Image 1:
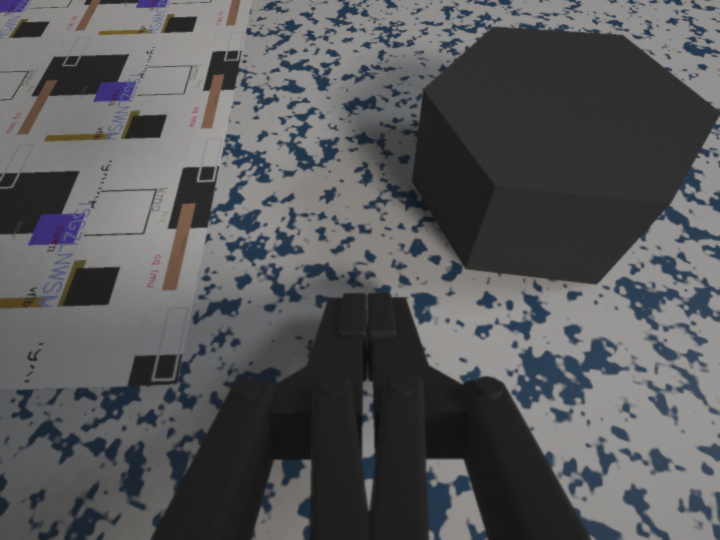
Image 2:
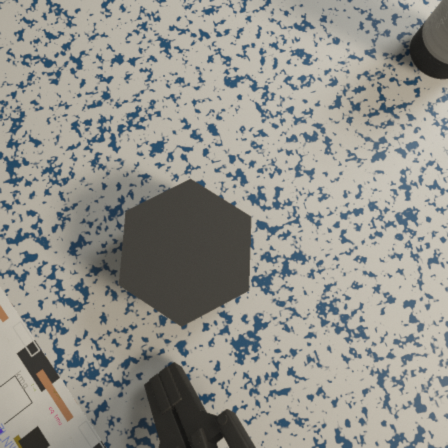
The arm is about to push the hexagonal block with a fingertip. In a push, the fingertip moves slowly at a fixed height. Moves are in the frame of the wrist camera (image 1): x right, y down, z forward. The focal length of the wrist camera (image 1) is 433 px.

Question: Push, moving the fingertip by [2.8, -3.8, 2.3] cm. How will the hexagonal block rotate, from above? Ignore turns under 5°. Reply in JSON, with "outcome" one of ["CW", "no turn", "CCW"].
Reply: {"outcome": "CW"}

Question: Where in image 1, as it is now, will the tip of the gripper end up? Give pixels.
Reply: [452, 189]

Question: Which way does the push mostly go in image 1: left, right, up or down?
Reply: up

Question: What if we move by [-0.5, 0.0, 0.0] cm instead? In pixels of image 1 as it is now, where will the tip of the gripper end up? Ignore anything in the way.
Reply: [349, 316]
